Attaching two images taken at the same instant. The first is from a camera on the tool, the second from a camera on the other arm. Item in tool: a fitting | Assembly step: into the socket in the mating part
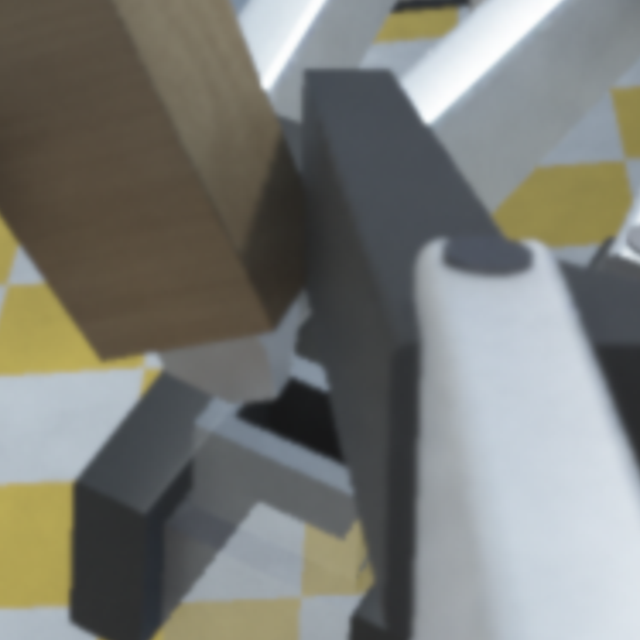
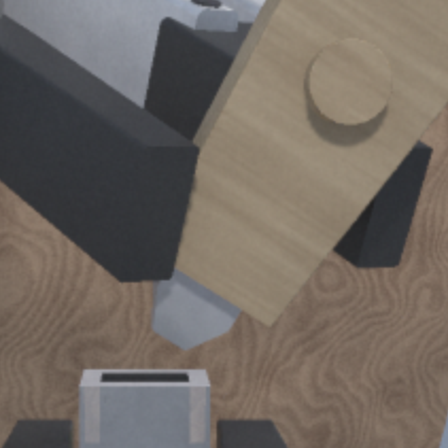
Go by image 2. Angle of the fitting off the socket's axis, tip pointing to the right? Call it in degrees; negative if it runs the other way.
-32

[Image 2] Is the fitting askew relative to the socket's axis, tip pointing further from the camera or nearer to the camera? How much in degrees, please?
Nearer, 1°

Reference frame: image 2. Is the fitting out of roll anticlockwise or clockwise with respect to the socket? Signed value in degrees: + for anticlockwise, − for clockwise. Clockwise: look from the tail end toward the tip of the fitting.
5

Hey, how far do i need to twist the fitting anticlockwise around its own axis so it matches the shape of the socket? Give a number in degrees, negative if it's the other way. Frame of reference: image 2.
-5

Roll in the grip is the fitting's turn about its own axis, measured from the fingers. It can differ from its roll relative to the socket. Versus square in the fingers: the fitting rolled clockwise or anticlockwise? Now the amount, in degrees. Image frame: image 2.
Clockwise, 31°

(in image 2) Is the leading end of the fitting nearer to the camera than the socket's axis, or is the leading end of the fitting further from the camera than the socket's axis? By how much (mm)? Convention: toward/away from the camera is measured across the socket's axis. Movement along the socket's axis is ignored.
Further, 3.1 mm

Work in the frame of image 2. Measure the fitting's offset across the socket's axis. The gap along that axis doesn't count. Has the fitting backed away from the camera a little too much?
Yes
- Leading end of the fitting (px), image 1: (260, 390)
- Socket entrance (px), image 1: (309, 416)
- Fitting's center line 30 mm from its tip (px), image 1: (69, 36)
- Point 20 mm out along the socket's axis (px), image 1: (323, 203)
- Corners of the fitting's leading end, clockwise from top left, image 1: (245, 382), (290, 375), (275, 397), (230, 404)
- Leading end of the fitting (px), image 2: (168, 339)
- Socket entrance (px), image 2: (144, 377)
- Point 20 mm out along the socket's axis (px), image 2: (144, 193)
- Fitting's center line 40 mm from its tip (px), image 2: (366, 29)
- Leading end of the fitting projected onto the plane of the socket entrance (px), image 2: (168, 372)
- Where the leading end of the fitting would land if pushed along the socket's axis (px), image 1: (258, 428)

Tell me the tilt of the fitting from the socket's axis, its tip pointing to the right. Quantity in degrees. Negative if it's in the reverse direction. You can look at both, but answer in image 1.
29
